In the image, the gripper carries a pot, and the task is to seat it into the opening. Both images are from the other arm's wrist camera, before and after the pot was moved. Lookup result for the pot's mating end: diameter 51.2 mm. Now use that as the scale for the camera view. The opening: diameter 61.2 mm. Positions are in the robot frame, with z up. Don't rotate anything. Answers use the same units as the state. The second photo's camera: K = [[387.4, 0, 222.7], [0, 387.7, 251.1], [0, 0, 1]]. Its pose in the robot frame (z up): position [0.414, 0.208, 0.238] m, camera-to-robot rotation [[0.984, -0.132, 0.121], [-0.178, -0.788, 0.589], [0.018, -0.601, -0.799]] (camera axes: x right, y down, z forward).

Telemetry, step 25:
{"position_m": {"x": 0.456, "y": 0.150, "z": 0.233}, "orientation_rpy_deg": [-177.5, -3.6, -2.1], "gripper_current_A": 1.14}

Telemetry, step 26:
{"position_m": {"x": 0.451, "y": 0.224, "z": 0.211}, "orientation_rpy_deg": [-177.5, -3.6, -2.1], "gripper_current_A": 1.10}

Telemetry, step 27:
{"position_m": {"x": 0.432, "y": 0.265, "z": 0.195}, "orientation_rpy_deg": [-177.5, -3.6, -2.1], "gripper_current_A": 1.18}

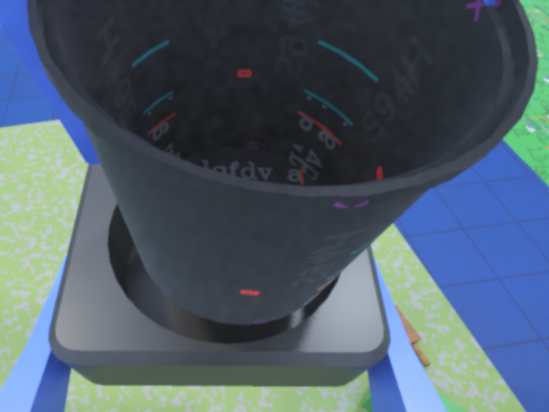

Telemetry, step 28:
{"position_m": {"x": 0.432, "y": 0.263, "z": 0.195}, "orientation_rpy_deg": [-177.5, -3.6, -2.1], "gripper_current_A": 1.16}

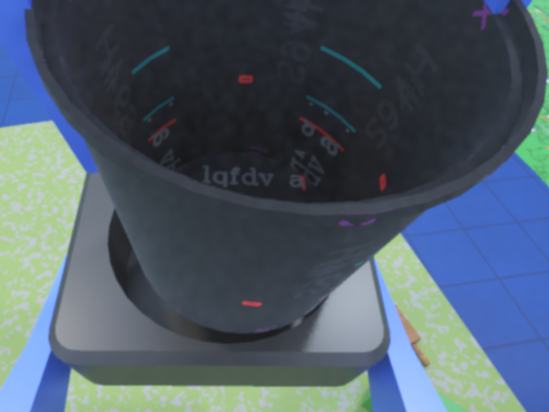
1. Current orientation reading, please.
[-177.5, -3.6, -2.1]

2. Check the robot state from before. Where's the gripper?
{"x": 0.432, "y": 0.263, "z": 0.195}
